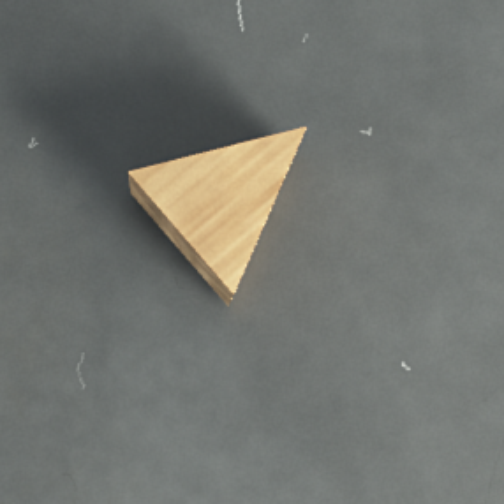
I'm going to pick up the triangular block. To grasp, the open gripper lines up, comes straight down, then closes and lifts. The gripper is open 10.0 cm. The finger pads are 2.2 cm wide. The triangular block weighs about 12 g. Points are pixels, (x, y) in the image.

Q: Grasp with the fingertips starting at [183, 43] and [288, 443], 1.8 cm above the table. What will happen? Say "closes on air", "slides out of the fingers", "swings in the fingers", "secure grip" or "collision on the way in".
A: secure grip
